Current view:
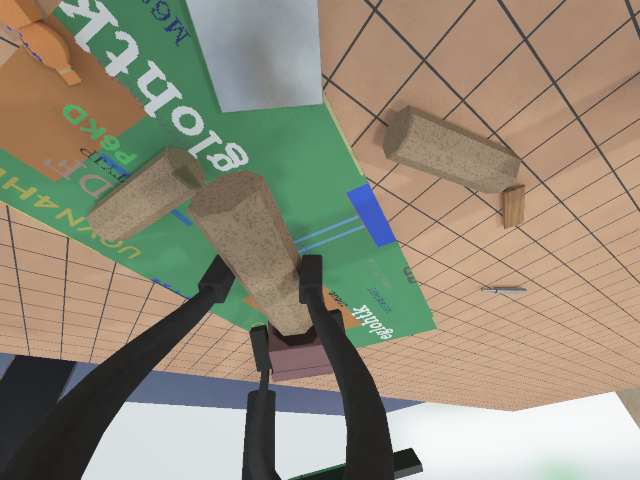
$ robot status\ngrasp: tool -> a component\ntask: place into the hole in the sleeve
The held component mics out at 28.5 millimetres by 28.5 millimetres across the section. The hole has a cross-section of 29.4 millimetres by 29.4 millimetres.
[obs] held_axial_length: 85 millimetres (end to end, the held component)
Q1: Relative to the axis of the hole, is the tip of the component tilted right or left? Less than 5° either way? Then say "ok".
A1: Right

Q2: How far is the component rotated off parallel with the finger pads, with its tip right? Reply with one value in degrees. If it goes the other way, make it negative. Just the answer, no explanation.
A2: 15

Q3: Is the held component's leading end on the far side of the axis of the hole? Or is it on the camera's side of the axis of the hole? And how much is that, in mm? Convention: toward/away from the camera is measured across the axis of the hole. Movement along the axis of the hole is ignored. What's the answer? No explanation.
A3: Far side, 2 mm

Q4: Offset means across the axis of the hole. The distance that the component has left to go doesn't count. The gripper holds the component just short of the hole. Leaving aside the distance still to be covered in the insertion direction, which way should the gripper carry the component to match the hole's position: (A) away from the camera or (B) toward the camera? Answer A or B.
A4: B
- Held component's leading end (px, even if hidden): [296, 312]
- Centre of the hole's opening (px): [298, 320]
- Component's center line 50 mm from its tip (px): [262, 255]
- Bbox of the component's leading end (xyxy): [274, 293, 318, 334]
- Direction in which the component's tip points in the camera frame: [0.25, 0.67, 0.70]
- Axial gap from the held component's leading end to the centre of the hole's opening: 5 mm
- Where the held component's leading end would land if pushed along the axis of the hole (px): [297, 317]
